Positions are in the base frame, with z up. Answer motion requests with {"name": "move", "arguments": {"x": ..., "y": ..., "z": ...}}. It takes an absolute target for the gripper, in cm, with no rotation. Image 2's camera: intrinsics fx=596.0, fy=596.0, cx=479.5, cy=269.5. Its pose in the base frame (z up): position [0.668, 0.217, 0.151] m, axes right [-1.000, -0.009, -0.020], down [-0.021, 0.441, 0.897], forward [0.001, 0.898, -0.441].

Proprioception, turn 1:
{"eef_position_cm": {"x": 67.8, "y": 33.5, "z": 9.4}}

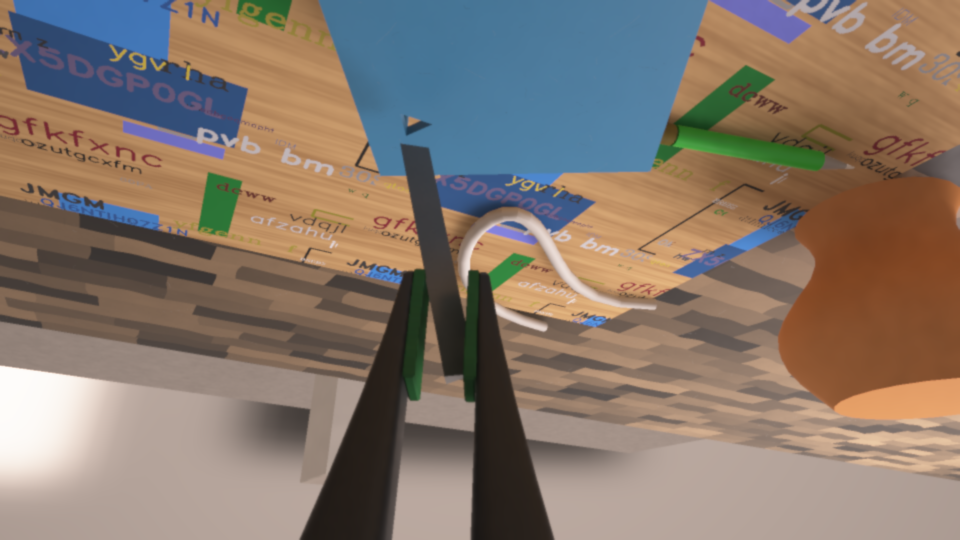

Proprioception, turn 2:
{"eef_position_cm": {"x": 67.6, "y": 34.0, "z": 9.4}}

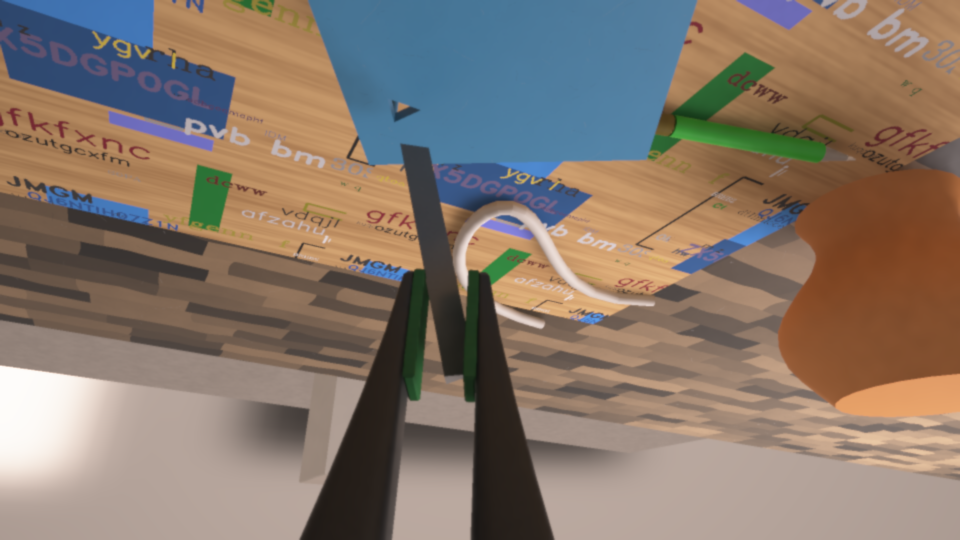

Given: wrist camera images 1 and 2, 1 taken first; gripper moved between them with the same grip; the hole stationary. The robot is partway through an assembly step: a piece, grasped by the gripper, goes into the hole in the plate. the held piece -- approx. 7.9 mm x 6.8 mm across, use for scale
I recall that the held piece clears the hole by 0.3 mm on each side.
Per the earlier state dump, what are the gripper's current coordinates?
{"x": 67.6, "y": 34.0, "z": 9.4}
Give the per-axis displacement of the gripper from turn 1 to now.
{"x": -0.2, "y": 0.5, "z": 0.0}
